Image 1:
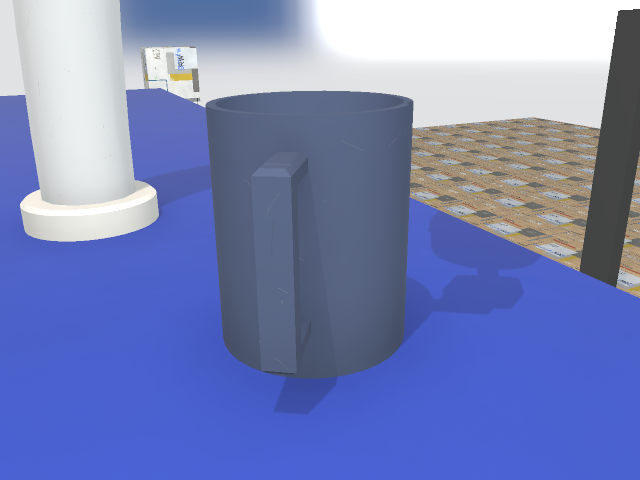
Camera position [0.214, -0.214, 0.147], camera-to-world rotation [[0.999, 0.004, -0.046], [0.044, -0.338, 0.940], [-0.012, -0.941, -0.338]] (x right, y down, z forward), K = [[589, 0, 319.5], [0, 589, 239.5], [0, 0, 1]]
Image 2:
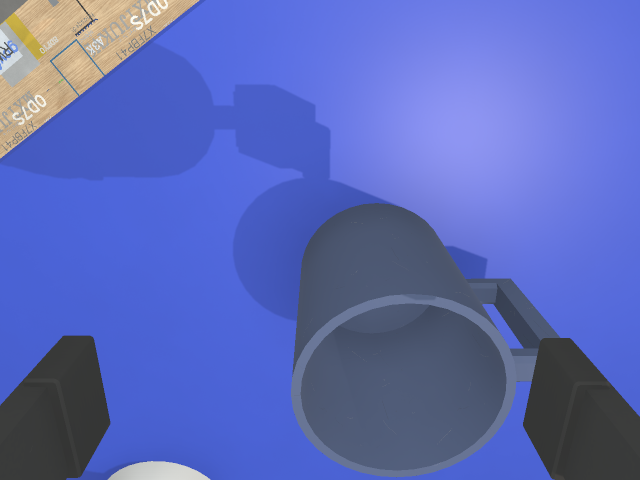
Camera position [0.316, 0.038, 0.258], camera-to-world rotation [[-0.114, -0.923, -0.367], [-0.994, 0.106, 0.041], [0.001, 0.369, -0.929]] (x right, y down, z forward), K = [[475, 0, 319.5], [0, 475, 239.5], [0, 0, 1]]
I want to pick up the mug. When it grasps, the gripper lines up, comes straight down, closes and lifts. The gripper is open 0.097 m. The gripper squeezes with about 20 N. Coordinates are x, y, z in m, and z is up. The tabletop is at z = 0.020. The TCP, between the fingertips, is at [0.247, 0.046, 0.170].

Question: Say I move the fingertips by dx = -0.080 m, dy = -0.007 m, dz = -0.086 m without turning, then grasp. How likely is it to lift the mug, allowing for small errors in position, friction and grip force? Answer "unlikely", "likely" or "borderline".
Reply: unlikely

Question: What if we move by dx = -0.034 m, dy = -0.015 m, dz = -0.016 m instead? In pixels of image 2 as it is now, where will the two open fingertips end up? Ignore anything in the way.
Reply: [211, 438] and [553, 439]

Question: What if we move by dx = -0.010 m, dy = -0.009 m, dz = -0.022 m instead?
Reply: [178, 356] and [527, 358]

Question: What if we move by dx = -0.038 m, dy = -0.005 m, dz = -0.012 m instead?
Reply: [178, 462] and [524, 463]

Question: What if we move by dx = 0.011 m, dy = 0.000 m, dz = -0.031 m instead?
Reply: [138, 279] and [487, 281]

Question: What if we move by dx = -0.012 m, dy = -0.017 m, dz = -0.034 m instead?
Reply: [216, 335] and [538, 337]
